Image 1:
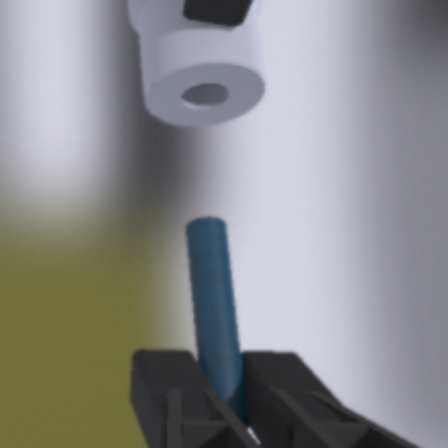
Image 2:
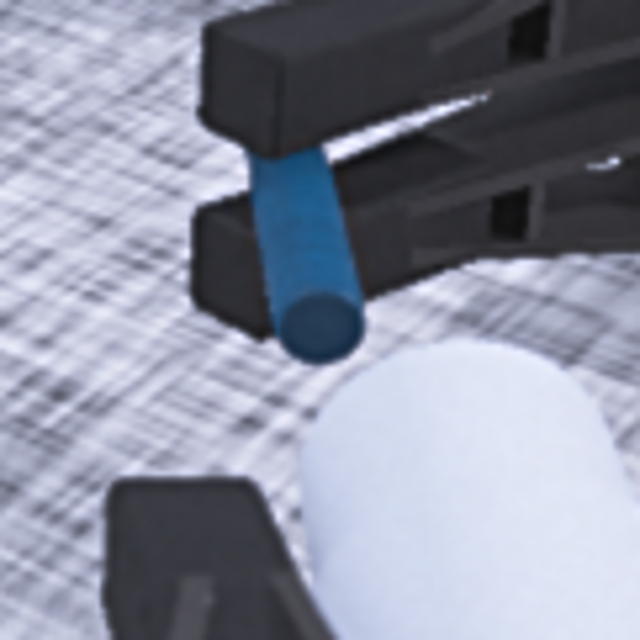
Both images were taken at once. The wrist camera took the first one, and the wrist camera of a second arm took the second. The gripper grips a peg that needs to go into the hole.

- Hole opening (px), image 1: [205, 96]
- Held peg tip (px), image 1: [205, 224]
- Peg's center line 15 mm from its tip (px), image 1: [214, 310]
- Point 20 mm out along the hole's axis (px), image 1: [217, 203]
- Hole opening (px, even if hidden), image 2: [454, 475]
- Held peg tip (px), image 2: [321, 328]
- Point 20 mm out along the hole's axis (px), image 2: [413, 328]
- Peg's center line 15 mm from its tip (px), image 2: [302, 237]
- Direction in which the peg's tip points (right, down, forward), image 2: [-0.08, 0.43, -0.90]
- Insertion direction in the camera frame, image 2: [-0.08, 0.43, -0.90]
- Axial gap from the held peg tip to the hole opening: 2.1 cm
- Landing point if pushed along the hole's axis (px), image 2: [352, 479]
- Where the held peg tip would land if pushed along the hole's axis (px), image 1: [194, 117]
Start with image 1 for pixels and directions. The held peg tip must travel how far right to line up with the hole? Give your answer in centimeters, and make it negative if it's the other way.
0.2
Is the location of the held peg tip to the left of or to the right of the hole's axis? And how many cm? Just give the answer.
0.2 cm left
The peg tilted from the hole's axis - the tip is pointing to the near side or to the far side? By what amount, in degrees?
0°
